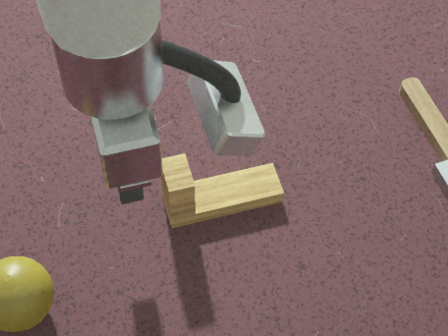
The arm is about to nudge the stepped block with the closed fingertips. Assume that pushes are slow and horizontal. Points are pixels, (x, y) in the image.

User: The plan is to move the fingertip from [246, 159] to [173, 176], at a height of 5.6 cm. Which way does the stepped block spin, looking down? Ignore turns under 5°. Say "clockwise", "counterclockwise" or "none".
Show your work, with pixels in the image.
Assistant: In the image, it goes mostly left.
The center of mass is at [205, 192]. Projected to the push's height, it's at [206, 168].
The push's line passes through the center of mass.
Pushing left, through the center of mass, slides it with almost no turn.
Answer: none
